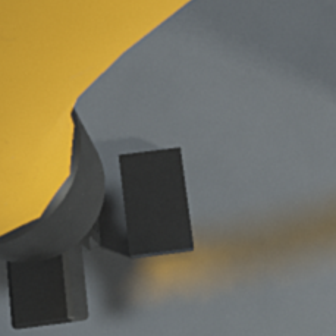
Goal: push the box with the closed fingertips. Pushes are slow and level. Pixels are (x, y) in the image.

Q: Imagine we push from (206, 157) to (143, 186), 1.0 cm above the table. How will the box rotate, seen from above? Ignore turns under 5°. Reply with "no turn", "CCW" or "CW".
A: CCW
